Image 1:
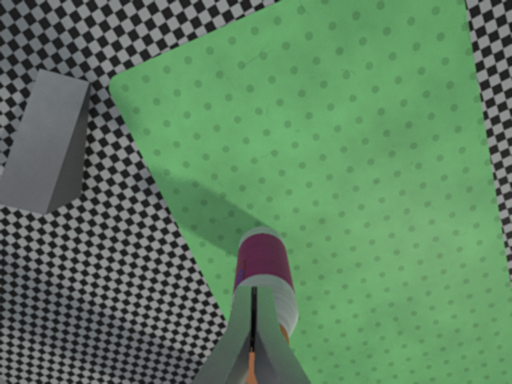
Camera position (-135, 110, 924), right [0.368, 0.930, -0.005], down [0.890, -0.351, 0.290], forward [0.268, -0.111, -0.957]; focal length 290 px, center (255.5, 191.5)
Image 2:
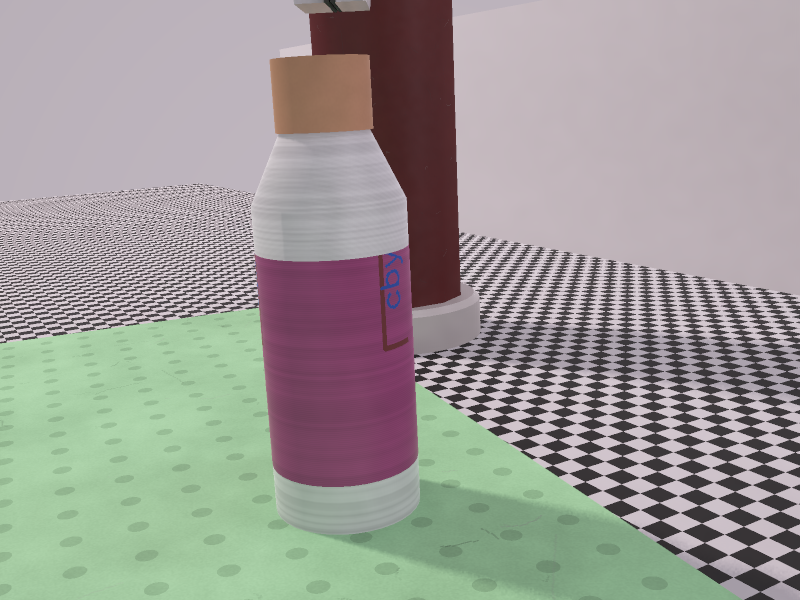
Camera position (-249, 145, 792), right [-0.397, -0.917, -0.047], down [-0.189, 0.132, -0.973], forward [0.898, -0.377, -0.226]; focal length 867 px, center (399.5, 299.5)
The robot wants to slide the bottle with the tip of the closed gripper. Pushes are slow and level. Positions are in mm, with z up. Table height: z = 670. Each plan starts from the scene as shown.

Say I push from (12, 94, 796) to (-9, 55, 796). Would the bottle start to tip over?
Yes.

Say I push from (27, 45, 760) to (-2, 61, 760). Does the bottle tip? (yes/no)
yes
